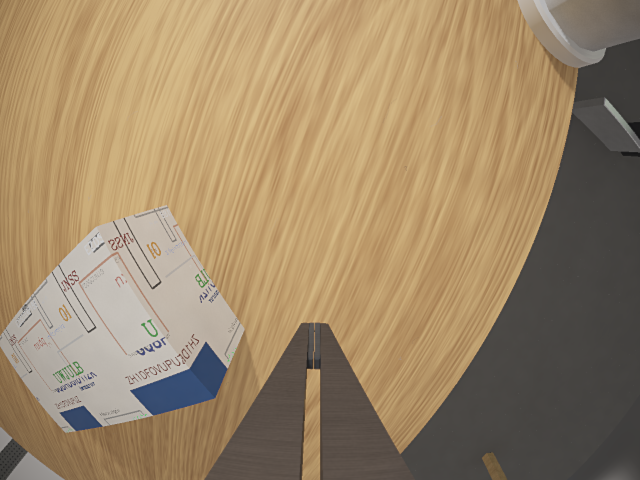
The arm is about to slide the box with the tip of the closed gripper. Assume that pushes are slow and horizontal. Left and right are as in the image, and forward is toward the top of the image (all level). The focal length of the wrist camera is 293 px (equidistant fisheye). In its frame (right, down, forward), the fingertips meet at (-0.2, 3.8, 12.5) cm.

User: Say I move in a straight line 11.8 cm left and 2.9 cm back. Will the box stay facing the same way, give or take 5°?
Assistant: Yes.

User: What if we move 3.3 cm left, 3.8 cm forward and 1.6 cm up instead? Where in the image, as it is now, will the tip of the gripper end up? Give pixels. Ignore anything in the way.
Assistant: (220, 254)

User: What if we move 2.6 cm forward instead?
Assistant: (314, 272)
